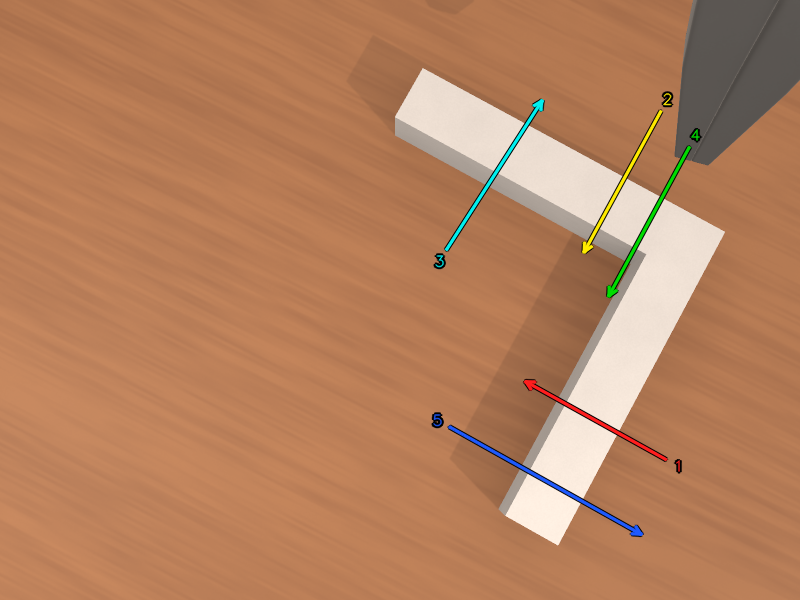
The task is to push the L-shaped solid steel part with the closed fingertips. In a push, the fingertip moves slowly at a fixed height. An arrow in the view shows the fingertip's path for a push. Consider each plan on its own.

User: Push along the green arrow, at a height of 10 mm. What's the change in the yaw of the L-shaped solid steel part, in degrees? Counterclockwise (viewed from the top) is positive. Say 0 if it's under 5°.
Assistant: -16

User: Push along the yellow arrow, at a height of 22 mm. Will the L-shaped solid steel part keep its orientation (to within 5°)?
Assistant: Yes.
